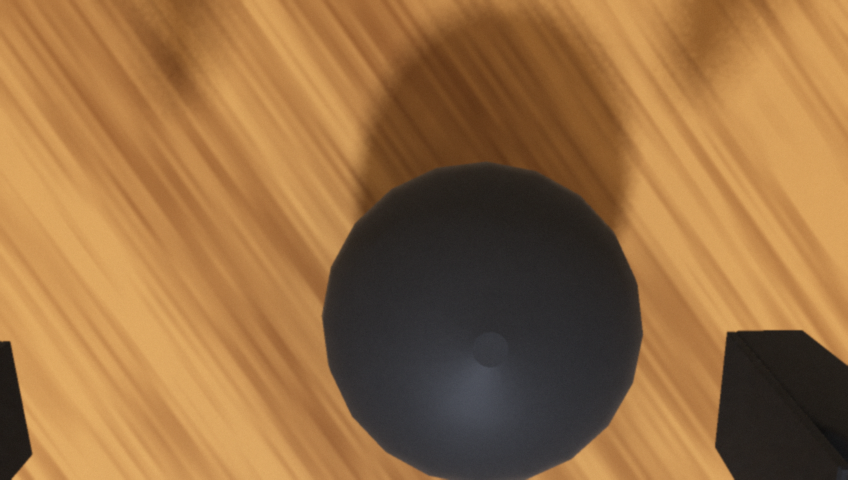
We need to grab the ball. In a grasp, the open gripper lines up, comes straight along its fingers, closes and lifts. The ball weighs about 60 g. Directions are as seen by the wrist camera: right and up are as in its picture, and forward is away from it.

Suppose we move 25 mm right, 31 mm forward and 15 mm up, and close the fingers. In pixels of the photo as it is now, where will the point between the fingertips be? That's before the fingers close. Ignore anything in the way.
[522, 276]

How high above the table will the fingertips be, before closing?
36 mm

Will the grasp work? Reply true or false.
true
